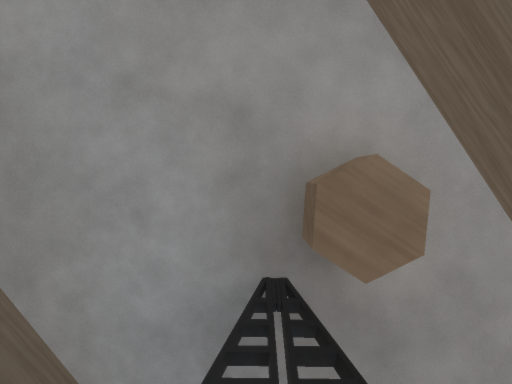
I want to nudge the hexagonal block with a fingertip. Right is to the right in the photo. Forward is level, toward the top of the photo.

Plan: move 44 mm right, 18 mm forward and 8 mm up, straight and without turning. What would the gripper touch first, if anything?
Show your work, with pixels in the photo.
Path of the gripper's tip: (274, 282) to (360, 253)
Height above the table: 5 mm to 14 mm
After 28 mm, a finger hits the hexagonal block at (336, 261).
Answer: The hexagonal block
